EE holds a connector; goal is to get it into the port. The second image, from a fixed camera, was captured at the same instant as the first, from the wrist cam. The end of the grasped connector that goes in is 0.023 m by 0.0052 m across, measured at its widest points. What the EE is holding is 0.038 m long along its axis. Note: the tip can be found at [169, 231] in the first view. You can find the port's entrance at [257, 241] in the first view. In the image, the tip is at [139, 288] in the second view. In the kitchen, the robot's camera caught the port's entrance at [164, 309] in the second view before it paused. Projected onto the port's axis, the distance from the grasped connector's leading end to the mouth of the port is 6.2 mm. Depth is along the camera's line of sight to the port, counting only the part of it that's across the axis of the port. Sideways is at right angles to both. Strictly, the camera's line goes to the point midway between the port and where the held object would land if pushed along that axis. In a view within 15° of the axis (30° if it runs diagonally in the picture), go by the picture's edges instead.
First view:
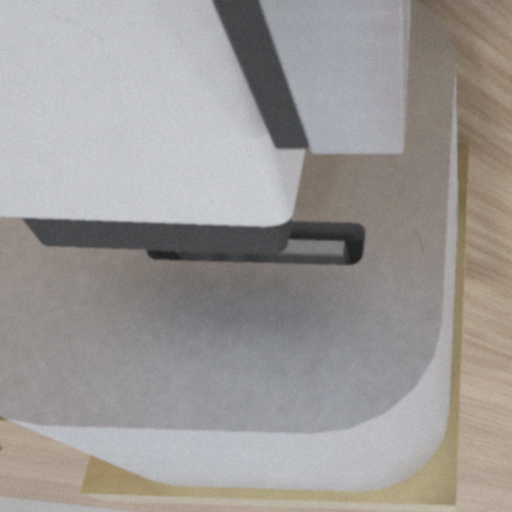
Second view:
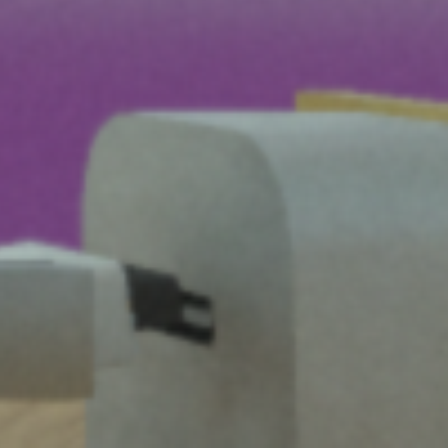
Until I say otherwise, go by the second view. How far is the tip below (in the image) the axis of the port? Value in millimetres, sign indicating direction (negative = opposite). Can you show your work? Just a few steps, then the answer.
Tip at [139, 288], port at [164, 309]
Gap along the axis ≈ 6.2 mm
Pushed straight in, it lands at [188, 287]
Its miss has a component of 21.6 px toward the top of the picture
Scale that way ≈ 9.37 px/mm
Offset = 21.6 / 9.37 = 2.3 mm
So: -2.3
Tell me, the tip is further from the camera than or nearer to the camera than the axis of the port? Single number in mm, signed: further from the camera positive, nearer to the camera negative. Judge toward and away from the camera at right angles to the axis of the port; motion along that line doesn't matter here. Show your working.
The second view: tip at [139, 288], port at [164, 309]
The first view: tip at [169, 231], port at [257, 241]
Let g be the gap along the axis, d the offset away from the second view's camera, and s the offset downward in the second view
s ≈ -2.3 mm
In the second view it looks 2.5 mm out along the axis: 0.89 g + 0.46 d = 2.5
In the first view it looks -6.8 mm across the axis (right is positive): 0.9 d + 0.43 s = -6.8
Solving: g = 6.1 mm, d = -6.5 mm
So: -6.5
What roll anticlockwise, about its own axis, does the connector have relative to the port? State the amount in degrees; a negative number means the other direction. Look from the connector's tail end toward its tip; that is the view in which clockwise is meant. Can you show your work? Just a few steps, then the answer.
Across its tip, its midline runs from [135, 264] to [143, 312]
Matched to the port, that would run from [135, 265] to [142, 312]
So it's rolled about 2° anticlockwise
So: +2
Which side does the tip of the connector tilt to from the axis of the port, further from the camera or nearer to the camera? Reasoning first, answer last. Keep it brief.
If it were straight, the connector would be seen about 63° from end-on
It's seen about 67° from end-on
Its tail end leans 67 - 63 = 4° further from the camera, so its tip points nearer to the camera
So: Nearer
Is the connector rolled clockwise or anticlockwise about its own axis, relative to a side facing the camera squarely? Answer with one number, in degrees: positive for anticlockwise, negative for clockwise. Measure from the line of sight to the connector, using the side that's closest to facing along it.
-9
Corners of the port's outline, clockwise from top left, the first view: [155, 217], [366, 222], [362, 265], [144, 259]
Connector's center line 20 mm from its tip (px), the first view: [68, 32]
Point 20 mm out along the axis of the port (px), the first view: [177, 98]
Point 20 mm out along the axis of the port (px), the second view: [2, 315]
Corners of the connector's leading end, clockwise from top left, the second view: [94, 255], [179, 274], [187, 324], [101, 302]
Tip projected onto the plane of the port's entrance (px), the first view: [195, 264]
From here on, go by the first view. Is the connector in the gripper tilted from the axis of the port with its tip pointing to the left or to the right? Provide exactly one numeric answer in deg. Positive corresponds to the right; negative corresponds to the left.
-8
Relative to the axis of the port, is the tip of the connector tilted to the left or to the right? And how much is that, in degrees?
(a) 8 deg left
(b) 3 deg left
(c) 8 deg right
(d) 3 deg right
a
